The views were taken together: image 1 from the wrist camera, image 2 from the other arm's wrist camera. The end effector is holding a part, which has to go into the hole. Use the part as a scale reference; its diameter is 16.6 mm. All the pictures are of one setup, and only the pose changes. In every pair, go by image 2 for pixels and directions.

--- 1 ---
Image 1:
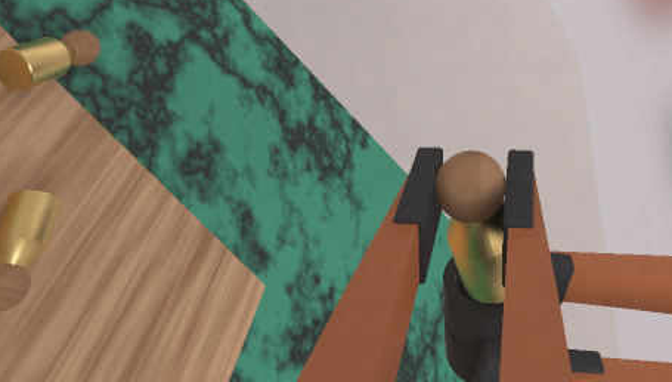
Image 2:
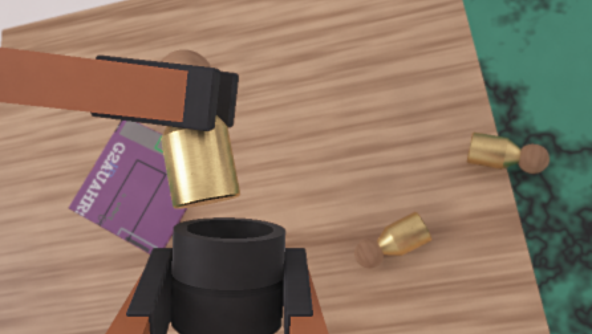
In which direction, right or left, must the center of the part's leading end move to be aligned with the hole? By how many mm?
Right, 6 mm
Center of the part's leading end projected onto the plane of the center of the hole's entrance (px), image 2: (206, 226)

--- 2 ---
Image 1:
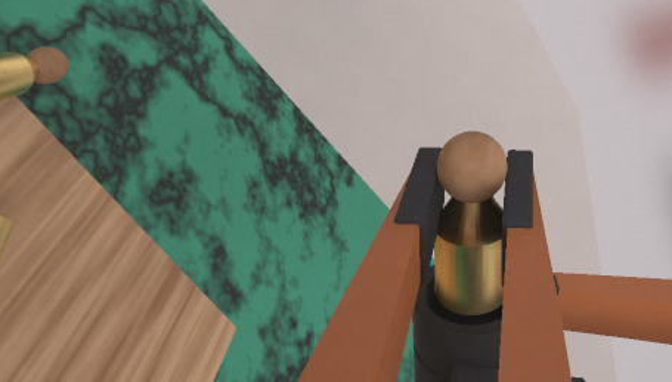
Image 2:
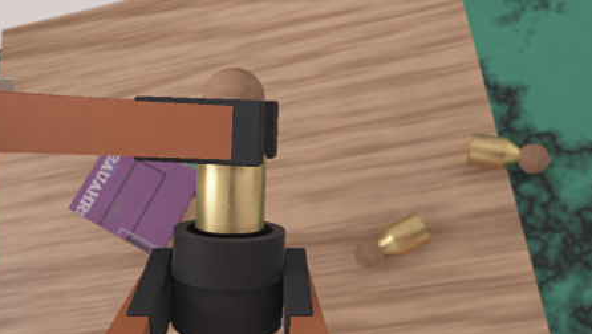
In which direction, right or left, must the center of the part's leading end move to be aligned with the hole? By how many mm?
0 mm
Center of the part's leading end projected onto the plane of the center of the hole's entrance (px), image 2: (229, 228)

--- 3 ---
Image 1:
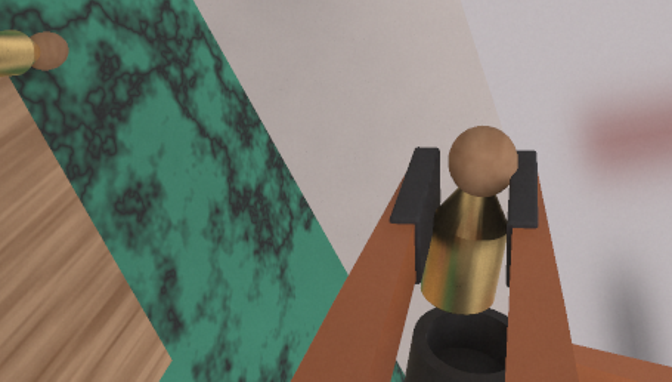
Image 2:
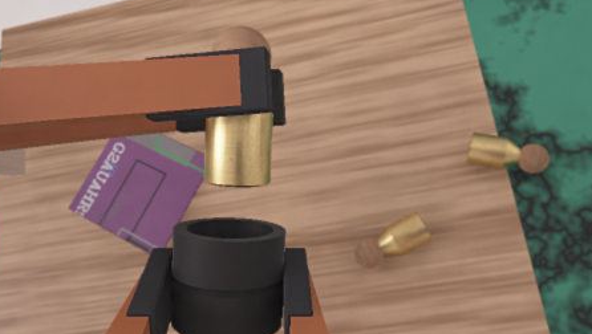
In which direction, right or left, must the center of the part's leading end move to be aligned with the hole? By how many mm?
Left, 1 mm
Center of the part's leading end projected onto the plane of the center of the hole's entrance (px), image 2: (235, 224)

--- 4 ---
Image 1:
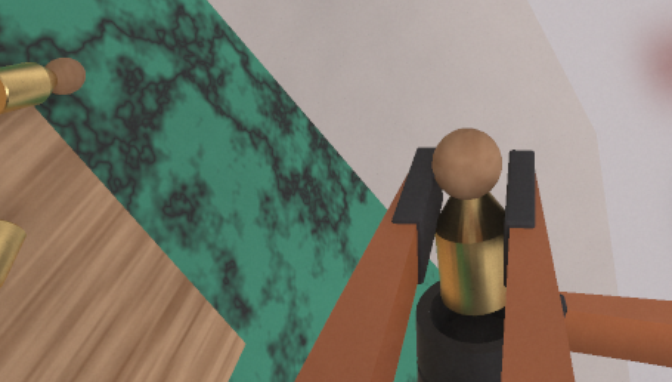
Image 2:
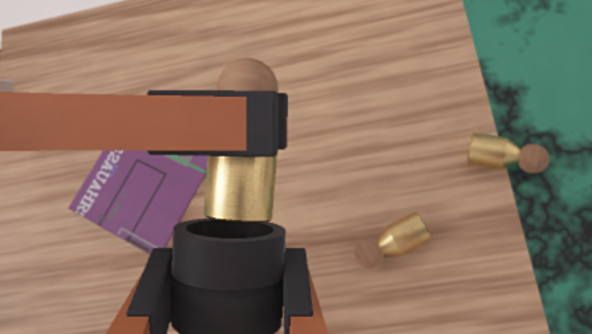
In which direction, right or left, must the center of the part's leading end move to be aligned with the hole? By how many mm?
Left, 2 mm
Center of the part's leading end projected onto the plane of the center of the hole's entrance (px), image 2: (237, 229)
